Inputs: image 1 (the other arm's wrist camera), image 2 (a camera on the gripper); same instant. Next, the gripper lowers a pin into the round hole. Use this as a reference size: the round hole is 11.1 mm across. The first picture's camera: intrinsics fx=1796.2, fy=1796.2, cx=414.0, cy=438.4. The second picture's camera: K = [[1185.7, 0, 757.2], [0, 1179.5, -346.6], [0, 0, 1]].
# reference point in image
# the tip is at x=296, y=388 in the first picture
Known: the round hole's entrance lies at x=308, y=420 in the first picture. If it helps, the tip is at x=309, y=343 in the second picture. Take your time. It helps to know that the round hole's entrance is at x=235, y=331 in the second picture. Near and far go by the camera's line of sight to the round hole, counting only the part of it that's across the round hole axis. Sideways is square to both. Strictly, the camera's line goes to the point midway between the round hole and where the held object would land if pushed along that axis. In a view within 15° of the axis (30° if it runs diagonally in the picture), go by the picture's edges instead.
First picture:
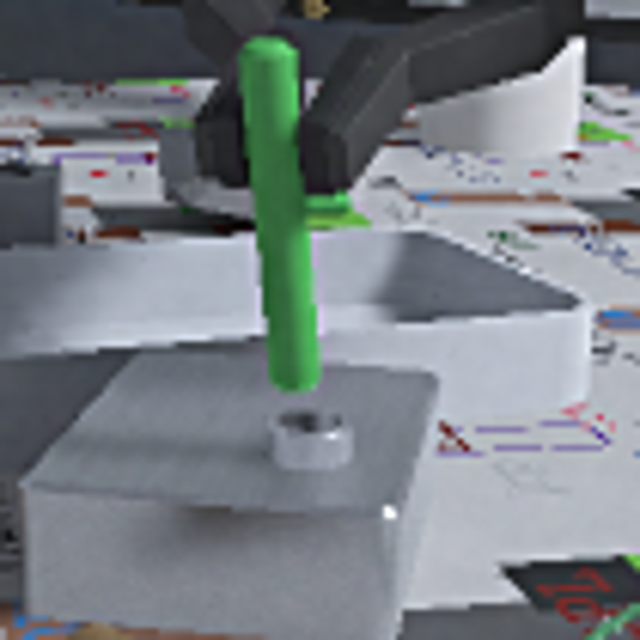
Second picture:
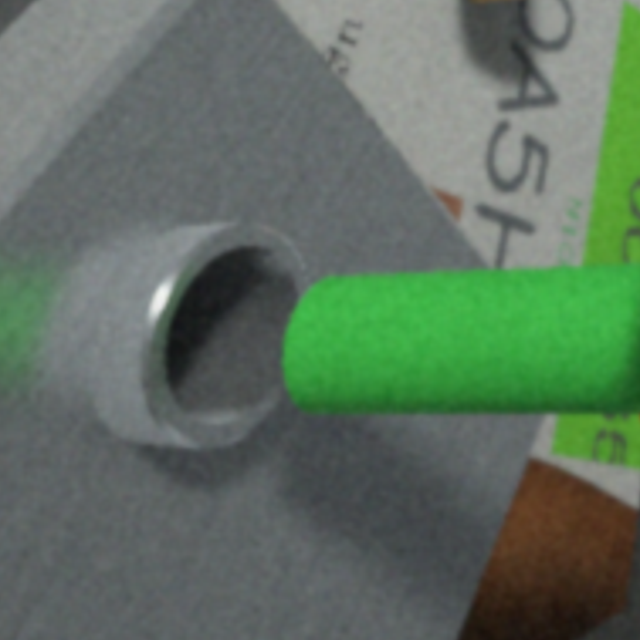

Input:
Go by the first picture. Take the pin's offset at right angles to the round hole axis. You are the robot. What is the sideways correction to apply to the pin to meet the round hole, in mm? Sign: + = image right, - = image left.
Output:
+2.1 mm
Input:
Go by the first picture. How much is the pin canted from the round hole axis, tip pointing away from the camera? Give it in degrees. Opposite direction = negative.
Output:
+5
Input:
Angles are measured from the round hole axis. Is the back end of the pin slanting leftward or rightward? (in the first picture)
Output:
It slants leftward.
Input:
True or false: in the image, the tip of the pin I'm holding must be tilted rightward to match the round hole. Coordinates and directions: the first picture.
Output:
False
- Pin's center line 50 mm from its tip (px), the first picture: x=268, y=79
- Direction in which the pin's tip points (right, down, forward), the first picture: [0.06, 0.92, 0.39]
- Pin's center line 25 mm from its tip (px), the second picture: x=625, y=336
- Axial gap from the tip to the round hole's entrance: 5.5 mm
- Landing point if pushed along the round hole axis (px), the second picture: x=255, y=342
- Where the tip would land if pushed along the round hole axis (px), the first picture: x=295, y=420
